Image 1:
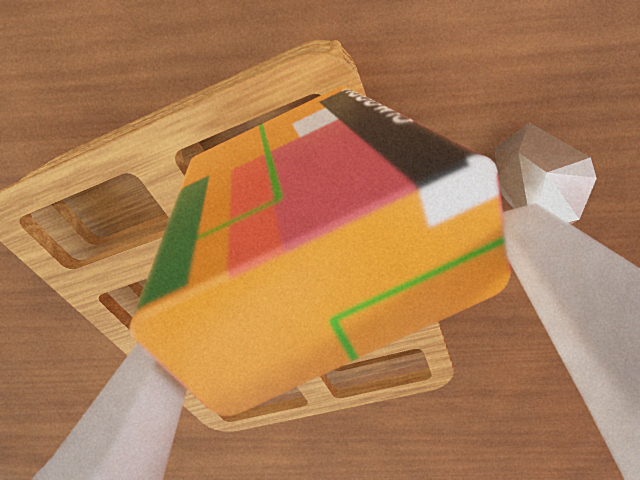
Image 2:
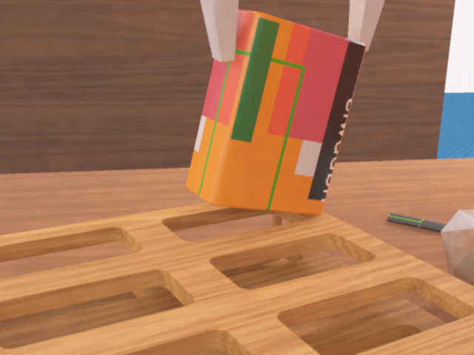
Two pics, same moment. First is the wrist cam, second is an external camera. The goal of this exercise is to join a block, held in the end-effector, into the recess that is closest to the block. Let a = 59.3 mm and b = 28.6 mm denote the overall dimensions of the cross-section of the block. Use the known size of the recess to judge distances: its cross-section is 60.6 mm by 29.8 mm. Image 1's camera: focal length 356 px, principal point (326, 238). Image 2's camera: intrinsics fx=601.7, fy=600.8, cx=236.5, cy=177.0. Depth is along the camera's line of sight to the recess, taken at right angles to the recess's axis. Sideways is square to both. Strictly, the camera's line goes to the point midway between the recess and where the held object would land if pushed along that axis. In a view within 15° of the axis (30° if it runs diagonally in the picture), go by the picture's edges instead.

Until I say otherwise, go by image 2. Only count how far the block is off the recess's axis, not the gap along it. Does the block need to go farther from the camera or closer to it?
Closer to the camera, by 4.8 mm.

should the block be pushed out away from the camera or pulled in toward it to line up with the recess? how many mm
pulled in toward the camera, 4.8 mm

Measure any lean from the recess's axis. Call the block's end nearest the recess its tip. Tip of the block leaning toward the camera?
Yes

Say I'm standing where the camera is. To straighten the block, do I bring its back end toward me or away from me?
Toward

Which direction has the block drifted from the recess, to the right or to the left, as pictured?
It has drifted to the right.

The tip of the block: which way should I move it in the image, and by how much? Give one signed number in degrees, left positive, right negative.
-12°
